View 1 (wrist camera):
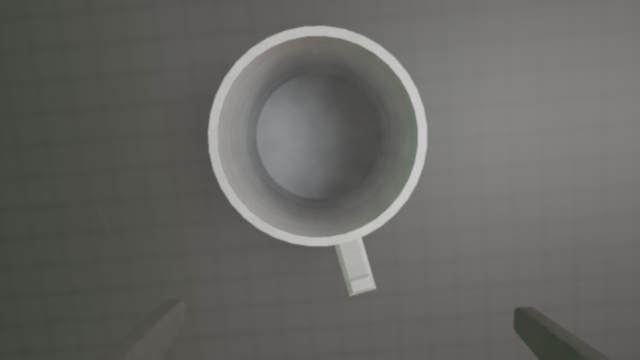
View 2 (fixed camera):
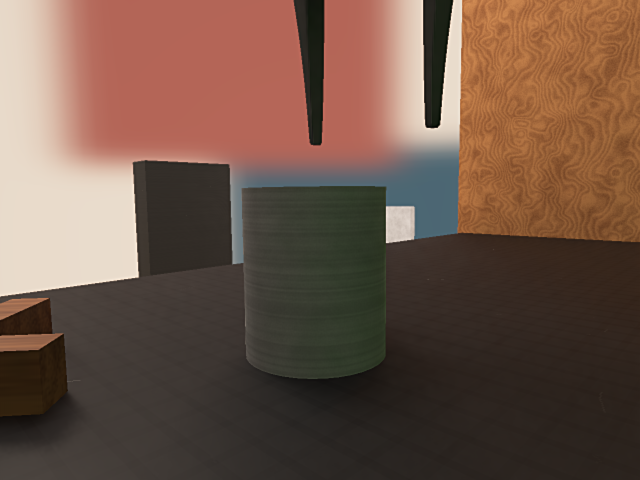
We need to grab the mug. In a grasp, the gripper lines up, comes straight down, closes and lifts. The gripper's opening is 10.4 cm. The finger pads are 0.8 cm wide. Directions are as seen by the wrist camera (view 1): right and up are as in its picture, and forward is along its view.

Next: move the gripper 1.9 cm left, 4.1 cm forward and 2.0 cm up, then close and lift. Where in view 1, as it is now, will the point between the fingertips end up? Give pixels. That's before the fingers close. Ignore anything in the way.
(295, 234)

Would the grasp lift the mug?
No
